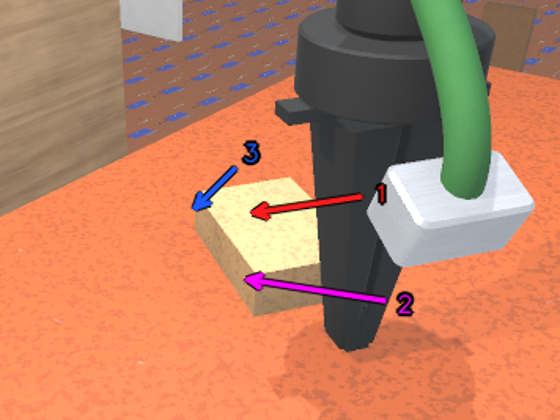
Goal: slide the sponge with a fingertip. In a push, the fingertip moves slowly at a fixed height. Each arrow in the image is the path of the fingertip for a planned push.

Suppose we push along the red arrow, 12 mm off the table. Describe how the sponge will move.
It slides, and turns counterclockwise by about 30° (seen from above).

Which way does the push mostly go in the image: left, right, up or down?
left

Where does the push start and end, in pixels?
From [360, 196] to [254, 212]
